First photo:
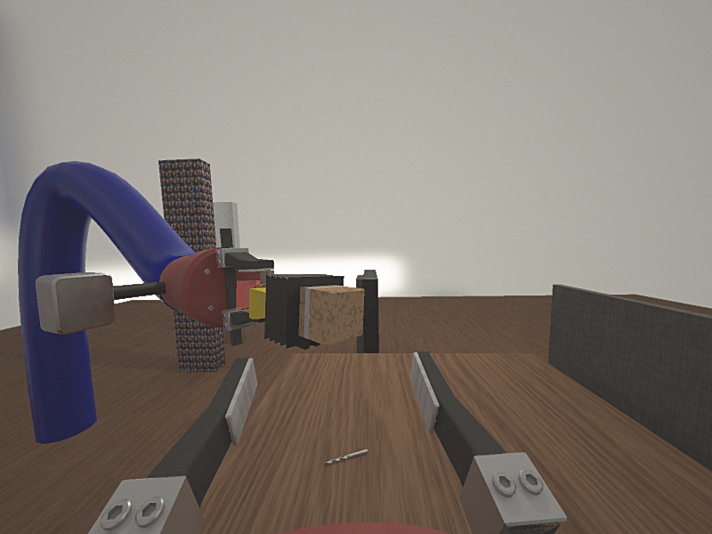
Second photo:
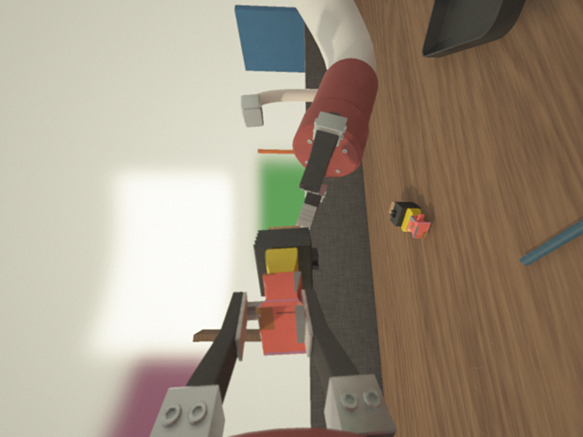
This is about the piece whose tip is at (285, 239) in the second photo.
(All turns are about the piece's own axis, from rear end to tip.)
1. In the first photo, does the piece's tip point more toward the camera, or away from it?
toward
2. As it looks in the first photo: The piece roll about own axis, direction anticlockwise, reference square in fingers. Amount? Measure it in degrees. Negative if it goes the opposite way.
-5
